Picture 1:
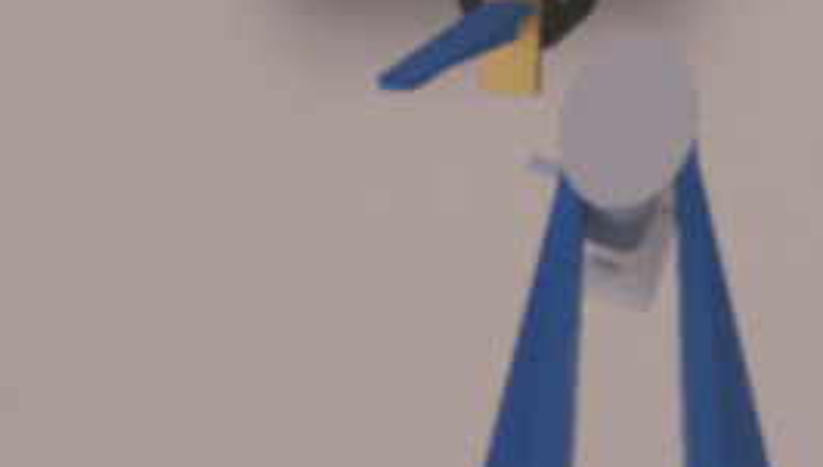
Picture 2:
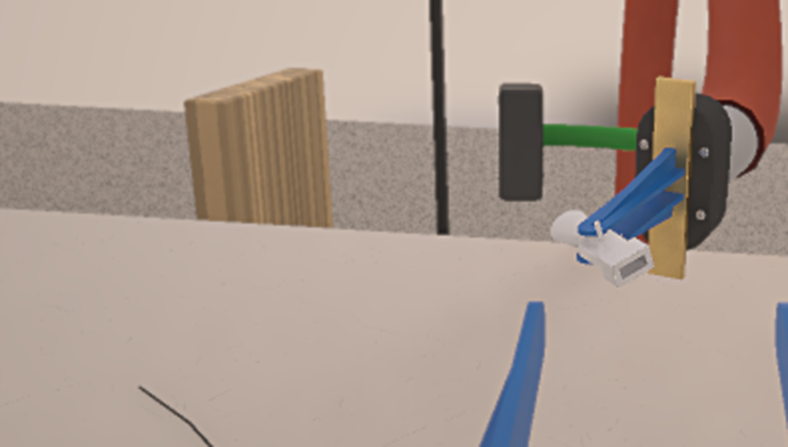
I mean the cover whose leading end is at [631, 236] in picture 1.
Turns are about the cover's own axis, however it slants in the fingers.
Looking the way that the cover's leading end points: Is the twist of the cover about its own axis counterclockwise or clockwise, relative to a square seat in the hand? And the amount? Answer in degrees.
19° clockwise
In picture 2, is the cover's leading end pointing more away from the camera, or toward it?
toward
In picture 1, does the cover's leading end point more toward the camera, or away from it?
away
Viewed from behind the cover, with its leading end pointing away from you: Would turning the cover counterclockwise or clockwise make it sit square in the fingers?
counterclockwise
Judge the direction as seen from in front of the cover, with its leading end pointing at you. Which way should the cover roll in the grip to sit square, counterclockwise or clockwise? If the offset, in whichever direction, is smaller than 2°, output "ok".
clockwise
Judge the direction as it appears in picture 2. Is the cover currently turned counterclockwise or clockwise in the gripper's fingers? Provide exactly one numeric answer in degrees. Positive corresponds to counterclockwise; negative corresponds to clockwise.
19
